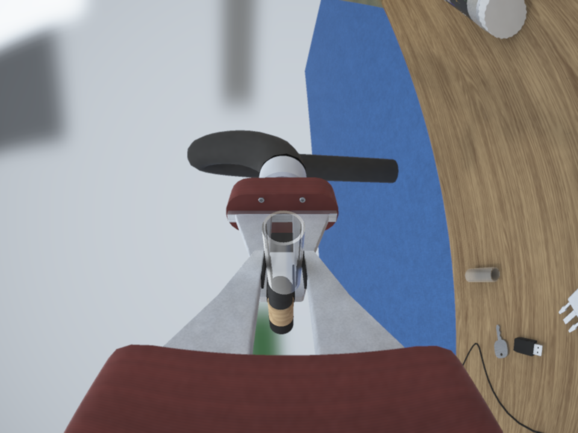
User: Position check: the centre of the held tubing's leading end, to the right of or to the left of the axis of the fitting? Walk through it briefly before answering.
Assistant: Leading end at (284, 279), fitting at (280, 283)
Gap along the axis ≈ 3.1 mm
Pushed straight on, it lands at (284, 283)
Its miss has a component of 4.3 px right
Scale that way ≈ 1.78 px/mm
Offset = 4.3 / 1.78 = 2.4 mm
Answer: Right

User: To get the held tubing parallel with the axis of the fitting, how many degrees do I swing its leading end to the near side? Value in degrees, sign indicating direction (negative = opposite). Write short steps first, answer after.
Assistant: If it were straight, the held tubing would be seen about 39° from end-on
It's seen about 26° from end-on
Its back end leans 39 - 26 = 13° to the near side, so its leading end points to the far side
Answer: +13

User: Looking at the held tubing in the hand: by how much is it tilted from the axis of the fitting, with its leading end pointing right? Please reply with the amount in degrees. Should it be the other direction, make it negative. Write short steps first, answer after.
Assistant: Leading end at (284, 279)
30 mm back along its center line: (283, 251)
If it were straight, that would be at (283, 240)
The difference has a component of 0.3 px left
At about 2.11 px/mm, that's 0.3 / 2.11 = 0.1 mm
Its back end leans asin(0.1 / 30) = 0° that way
Answer: 0

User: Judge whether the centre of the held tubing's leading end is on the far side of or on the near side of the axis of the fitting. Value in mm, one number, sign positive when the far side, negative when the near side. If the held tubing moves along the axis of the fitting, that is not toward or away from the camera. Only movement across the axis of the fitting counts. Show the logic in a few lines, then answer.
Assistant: Leading end at (284, 279), fitting at (280, 283)
Gap along the axis ≈ 3.1 mm
Pushed straight on, it lands at (284, 283)
Its miss has a component of 0.3 px to the far side
Scale that way ≈ 1.38 px/mm
Offset = 0.3 / 1.38 = 0.2 mm
Answer: +0.2
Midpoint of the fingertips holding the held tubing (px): (284, 255)
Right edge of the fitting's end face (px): (290, 283)
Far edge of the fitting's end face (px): (280, 275)
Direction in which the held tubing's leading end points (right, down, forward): [-0.01, 0.63, 0.78]
